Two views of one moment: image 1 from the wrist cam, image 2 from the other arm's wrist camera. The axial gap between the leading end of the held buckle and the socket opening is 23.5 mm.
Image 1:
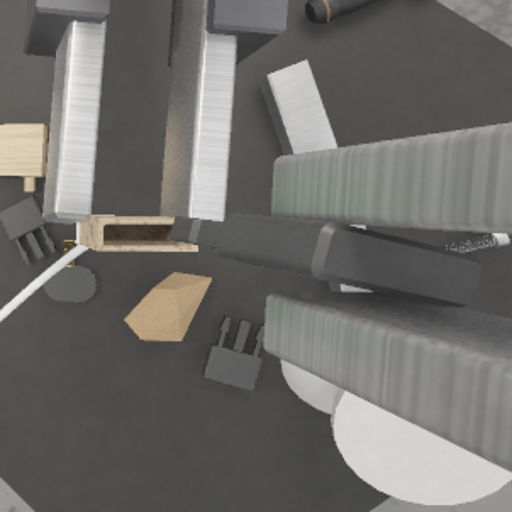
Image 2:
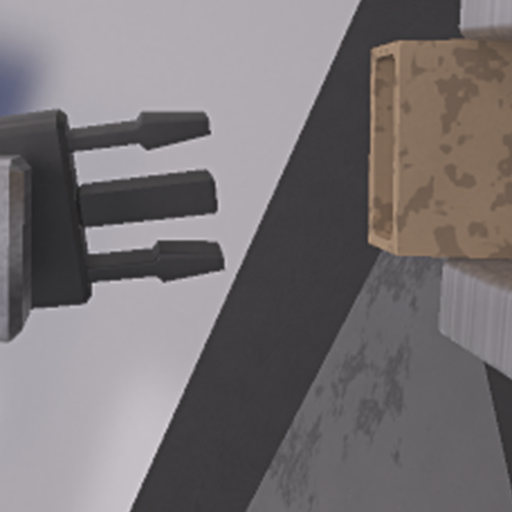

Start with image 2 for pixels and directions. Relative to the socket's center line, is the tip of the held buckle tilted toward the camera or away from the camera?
toward
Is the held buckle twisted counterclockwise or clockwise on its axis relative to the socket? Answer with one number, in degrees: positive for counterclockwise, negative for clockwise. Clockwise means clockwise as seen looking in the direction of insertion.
-12
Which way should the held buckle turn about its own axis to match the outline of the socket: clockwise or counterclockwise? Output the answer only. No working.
counterclockwise
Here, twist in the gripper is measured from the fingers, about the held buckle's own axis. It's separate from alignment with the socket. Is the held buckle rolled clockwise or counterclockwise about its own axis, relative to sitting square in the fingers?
clockwise
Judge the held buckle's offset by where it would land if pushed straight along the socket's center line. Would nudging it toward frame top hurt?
No
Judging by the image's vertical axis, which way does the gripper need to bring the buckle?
Up
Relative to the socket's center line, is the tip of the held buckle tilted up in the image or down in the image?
up
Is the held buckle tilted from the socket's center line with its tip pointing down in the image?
no
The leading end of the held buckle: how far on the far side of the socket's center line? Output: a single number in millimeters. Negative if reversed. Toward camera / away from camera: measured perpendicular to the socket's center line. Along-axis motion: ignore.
-0.7
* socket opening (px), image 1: (148, 234)
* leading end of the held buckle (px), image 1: (214, 237)
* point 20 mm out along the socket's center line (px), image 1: (180, 240)
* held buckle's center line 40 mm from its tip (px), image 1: (388, 265)
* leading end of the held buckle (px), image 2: (214, 190)
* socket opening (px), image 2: (383, 147)
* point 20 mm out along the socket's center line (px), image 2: (238, 145)
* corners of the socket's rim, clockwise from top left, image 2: (375, 58), (395, 52), (392, 242), (373, 234)
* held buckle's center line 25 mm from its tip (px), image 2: (44, 209)
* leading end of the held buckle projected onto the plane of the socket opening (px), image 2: (386, 193)
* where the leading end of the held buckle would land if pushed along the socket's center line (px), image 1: (171, 231)
